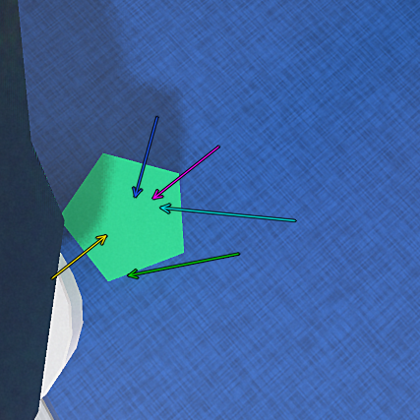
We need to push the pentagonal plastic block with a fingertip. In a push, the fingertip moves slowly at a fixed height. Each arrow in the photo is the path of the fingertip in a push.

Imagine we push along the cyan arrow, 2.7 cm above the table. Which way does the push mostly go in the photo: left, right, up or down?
left

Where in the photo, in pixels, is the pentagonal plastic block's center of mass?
[126, 222]

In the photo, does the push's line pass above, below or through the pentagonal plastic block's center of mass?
Above it

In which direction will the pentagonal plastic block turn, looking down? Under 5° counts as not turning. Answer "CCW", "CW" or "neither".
CCW
